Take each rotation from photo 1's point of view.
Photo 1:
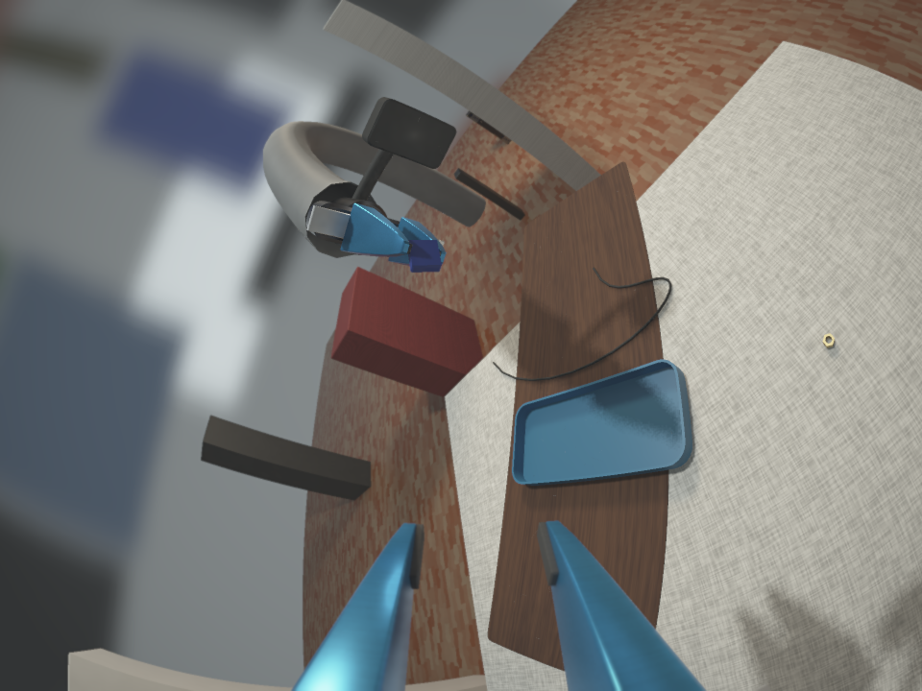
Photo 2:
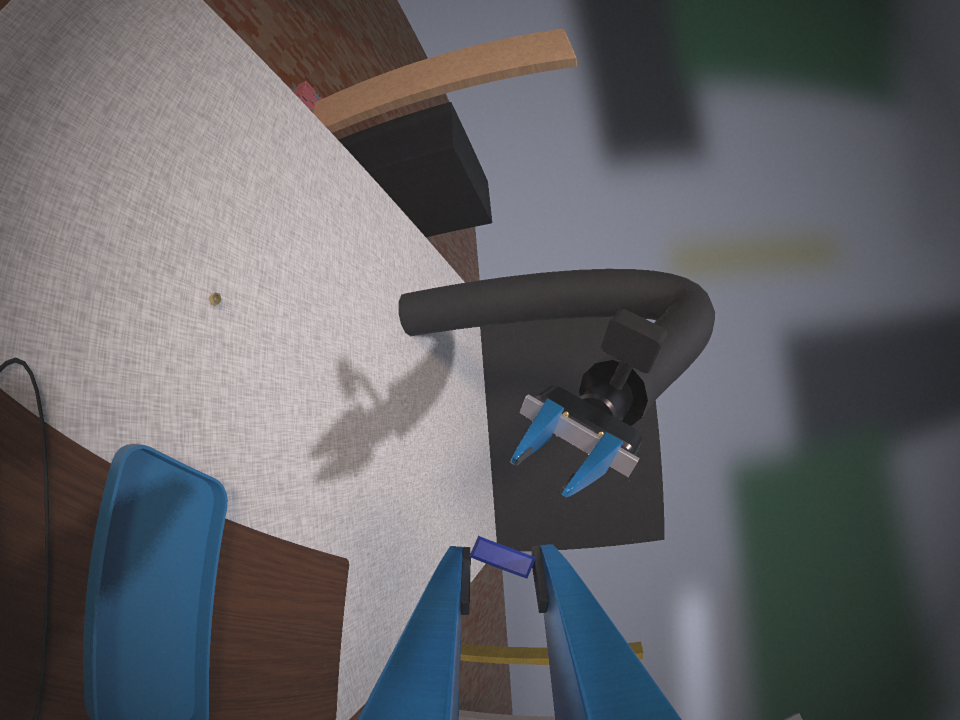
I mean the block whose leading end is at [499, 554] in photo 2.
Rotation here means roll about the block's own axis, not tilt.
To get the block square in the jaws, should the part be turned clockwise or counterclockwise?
clockwise

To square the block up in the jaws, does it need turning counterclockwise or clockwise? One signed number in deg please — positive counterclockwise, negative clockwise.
-22

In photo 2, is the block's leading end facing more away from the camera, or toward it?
away
